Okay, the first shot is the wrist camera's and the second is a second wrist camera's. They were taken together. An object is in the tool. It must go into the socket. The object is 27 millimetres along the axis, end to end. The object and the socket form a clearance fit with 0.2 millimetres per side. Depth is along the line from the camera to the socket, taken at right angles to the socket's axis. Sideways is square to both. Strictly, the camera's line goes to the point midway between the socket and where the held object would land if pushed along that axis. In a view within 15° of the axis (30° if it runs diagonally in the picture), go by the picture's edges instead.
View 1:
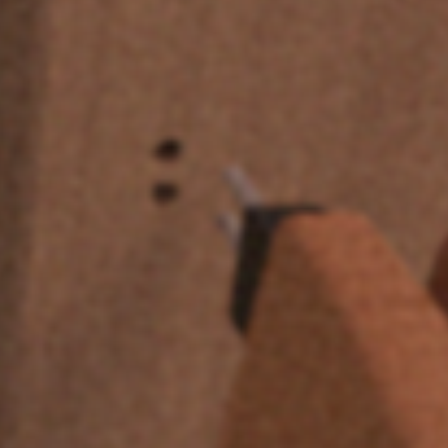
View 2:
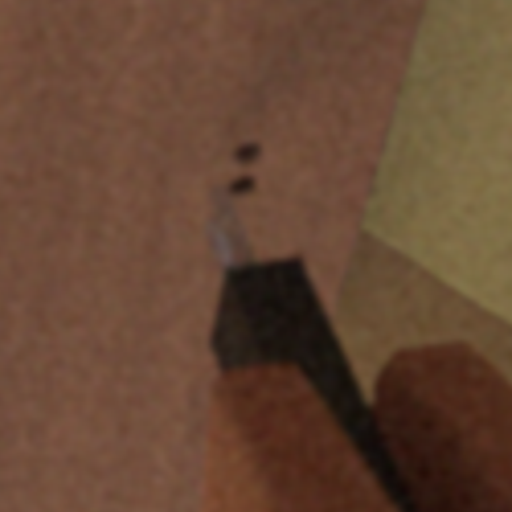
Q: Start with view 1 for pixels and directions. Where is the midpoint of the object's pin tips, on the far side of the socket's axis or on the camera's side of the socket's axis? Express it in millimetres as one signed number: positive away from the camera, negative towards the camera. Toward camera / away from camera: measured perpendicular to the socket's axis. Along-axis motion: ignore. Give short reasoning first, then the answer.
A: View 1: tip at (227,197), socket at (166,174)
View 2: tip at (214,207), socket at (246,170)
Let g be the gap along the axis, d the offset away from view 1's camera, and s the offset to the right in view 1
s ≈ 1.8 mm
In view 1 it looks 2.5 mm out along the axis: 0.56 g + 0.83 d - 0.01 s = 2.5
In view 2 it looks 1.2 mm out along the axis: 0.79 g - 0.59 d + 0.15 s = 1.2
Solving: g = 2.3 mm, d = 1.5 mm
Answer: 1.5
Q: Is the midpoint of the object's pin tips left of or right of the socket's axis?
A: right
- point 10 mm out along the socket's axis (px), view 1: (235,277)
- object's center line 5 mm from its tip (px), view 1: (264,249)
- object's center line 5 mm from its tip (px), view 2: (246,284)
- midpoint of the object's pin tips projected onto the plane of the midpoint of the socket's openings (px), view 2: (200,174)
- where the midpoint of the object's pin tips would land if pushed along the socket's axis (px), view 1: (211,176)
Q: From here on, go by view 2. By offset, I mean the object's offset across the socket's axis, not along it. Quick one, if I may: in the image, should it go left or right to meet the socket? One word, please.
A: right
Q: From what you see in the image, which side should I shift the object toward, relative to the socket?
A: The right
